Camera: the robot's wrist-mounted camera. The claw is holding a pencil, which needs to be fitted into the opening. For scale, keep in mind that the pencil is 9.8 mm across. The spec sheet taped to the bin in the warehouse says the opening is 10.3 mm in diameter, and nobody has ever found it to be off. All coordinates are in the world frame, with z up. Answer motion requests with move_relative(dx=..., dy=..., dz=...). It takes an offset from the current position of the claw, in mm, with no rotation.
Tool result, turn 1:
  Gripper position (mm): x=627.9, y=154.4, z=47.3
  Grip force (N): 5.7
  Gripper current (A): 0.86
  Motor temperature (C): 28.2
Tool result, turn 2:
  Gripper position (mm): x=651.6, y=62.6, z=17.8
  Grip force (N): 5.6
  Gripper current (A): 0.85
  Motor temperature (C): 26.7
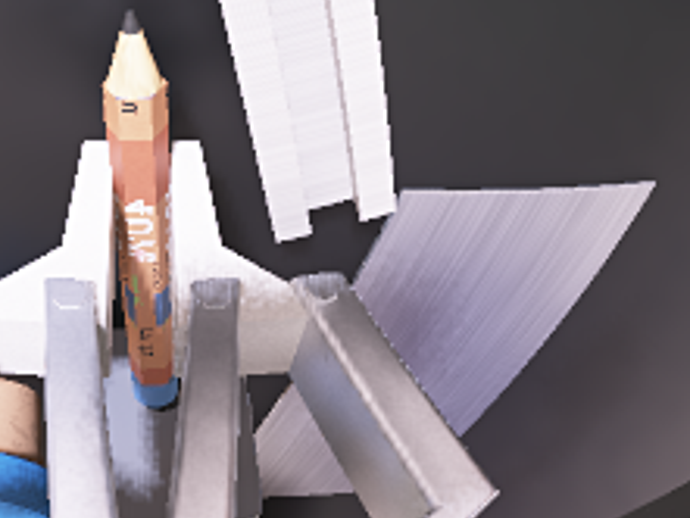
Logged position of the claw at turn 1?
x=627.9, y=154.4, z=47.3
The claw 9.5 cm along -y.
move_relative(dx=0.0, dy=-95.0, dz=0.0)
